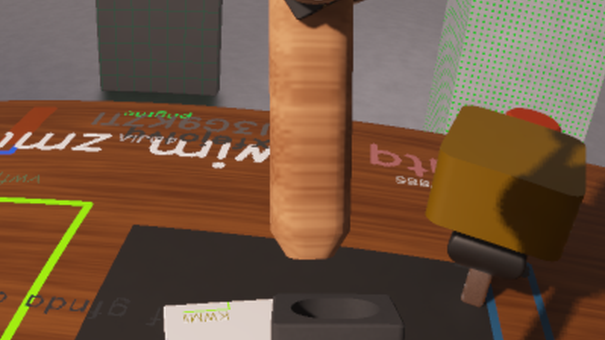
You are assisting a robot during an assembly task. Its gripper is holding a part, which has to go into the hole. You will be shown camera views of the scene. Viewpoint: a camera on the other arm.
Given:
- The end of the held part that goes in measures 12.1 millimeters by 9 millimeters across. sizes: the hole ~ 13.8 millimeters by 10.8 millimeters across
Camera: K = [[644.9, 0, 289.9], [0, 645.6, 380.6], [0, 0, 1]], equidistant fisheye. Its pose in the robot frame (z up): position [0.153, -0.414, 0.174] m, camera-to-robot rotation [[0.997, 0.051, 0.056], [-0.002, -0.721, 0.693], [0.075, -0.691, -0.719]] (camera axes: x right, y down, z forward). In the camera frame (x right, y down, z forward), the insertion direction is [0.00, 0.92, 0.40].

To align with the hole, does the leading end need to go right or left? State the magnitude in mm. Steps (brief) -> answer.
Leading end at [310, 255], hole at [335, 307]
Gap along the axis ≈ 8.0 mm
Pushed straight in, it lands at [309, 305]
Its miss has a component of 25.7 px left
Scale that way ≈ 6.45 px/mm
Offset = 25.7 / 6.45 = 4.0 mm
=> right, 4.0 mm
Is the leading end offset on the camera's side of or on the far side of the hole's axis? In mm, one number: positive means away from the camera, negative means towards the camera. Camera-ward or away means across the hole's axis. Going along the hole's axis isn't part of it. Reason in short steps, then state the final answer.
Leading end at [310, 255], hole at [335, 307]
Gap along the axis ≈ 8.0 mm
Pushed straight in, it lands at [309, 305]
Its miss has a component of 2.2 px away from the camera
Scale that way ≈ 1.88 px/mm
Offset = 2.2 / 1.88 = 1.2 mm
=> 1.2
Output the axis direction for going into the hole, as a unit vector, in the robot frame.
[0.07, -0.38, -0.92]
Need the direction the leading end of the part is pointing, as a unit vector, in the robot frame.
[0.07, -0.38, -0.92]
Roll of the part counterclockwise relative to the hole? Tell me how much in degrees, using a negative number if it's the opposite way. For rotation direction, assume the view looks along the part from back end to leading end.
8
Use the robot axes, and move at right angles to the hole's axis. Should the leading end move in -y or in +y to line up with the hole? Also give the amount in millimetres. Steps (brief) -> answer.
Move right ≈ 4.0 mm, along [0.99, -0.05, 0.09]
Move away from the camera ≈ -1.2 mm, along [0.08, 0.92, -0.38]
y: 4.0 × -0.05 + -1.2 × 0.92 = -1.3 mm
=> -y, 1.3 mm
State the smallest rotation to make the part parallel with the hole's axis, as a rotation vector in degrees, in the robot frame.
[0, 0, 0]
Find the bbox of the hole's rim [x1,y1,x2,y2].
[291, 298, 379, 318]
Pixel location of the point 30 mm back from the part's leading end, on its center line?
[311, 56]
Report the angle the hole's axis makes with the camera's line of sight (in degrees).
73°
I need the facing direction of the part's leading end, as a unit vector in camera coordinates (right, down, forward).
[0.00, 0.92, 0.40]
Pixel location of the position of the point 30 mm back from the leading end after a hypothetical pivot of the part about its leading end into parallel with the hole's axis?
[311, 56]
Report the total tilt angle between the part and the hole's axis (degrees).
0°
